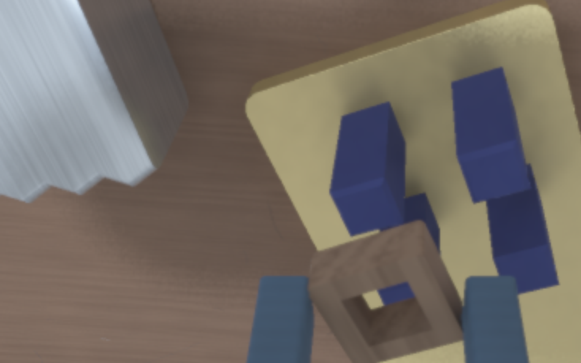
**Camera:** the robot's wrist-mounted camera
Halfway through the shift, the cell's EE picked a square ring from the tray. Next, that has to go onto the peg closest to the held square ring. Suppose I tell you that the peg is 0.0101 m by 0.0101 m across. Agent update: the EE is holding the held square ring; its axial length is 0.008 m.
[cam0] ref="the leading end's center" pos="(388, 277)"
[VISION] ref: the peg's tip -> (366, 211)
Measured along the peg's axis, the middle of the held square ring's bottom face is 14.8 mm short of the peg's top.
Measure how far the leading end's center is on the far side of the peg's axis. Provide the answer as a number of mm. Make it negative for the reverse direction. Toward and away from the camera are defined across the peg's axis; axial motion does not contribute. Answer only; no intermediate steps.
+2.0
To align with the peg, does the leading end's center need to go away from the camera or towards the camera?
Towards
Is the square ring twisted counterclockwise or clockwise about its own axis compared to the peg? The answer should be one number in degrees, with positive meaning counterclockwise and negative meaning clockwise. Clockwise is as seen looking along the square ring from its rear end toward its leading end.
+2.6
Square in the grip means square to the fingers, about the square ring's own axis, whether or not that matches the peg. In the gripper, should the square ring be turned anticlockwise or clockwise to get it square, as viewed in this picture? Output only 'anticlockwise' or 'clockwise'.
clockwise
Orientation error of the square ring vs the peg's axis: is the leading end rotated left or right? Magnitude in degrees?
Left, 0.6°
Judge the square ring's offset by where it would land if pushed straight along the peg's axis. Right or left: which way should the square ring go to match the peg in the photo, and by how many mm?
Left, 4.3 mm
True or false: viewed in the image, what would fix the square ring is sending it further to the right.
False
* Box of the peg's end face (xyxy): [335, 185, 397, 235]
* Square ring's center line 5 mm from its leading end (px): (387, 299)
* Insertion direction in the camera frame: [0.03, -0.62, 0.79]
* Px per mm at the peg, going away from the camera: 4.7
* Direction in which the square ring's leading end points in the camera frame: [0.02, -0.63, 0.77]
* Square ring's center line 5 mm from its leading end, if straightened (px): (387, 299)
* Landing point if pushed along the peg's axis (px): (391, 222)
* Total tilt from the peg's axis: 1.5°
